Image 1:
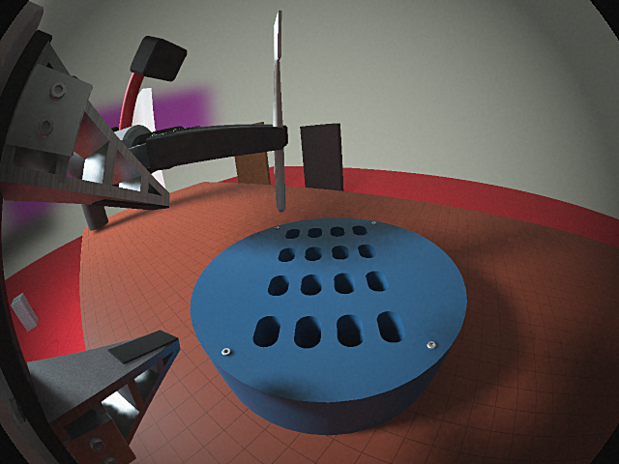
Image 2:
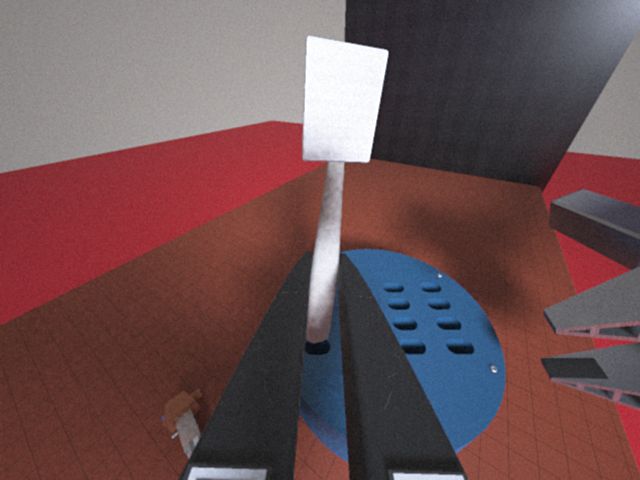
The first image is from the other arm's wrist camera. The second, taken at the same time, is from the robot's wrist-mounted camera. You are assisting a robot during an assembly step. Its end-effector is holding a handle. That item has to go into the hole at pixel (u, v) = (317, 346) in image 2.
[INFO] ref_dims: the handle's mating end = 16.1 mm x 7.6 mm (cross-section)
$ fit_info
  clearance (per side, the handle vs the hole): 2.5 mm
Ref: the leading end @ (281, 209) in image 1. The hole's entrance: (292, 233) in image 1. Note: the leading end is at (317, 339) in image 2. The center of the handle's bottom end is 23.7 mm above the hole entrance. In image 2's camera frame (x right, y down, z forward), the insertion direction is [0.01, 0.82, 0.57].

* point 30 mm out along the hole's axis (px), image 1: (289, 202)
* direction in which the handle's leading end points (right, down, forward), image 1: [-0.01, 0.87, 0.50]
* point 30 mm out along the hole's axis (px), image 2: (316, 324)
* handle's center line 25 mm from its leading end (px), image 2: (319, 315)
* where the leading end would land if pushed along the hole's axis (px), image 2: (318, 356)
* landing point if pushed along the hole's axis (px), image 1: (284, 234)

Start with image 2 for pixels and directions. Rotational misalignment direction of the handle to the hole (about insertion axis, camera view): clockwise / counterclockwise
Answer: counterclockwise

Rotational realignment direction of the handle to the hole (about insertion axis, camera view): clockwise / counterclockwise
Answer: clockwise

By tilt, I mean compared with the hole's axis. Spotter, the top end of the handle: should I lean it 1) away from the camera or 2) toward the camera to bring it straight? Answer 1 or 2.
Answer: 2

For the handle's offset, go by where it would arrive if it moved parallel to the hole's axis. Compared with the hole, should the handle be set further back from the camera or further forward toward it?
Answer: Further back

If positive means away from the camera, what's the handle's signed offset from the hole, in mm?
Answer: -7.6 mm

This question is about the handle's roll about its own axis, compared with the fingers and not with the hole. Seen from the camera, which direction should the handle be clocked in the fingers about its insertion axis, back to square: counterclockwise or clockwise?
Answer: clockwise

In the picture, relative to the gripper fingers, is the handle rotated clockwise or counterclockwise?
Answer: It's rotated counterclockwise.

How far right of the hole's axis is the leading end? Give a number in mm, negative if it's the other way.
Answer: 0.3

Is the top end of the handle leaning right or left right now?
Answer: Right

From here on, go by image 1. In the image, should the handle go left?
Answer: No

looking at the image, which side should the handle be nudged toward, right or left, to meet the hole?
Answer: right

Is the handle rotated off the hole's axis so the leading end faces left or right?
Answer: left
